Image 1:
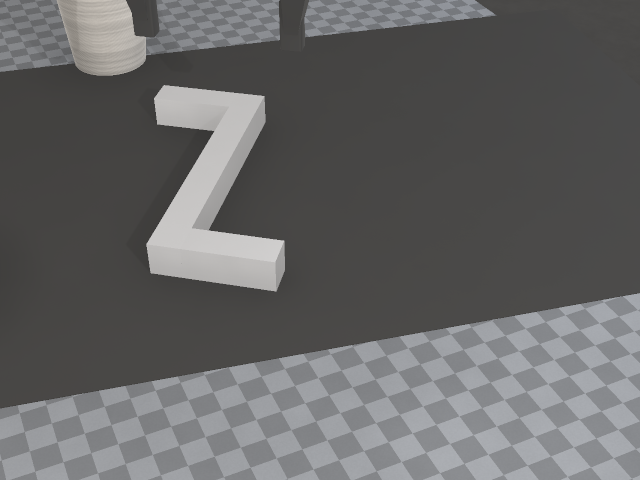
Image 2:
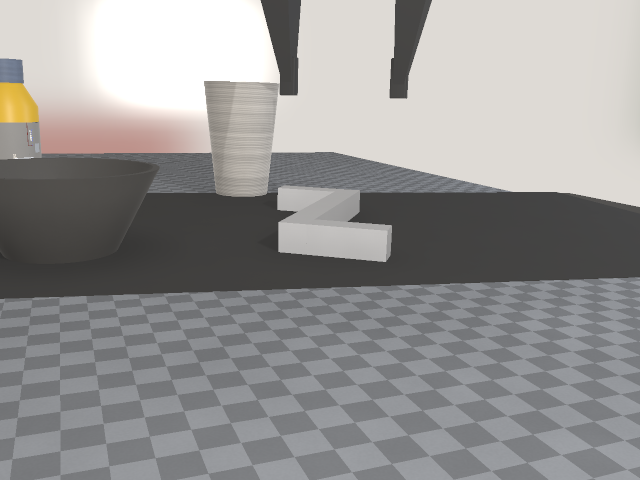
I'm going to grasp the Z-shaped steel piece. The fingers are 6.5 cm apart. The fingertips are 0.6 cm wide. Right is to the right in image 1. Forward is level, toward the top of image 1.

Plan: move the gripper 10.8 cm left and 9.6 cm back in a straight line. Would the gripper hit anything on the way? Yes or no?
No
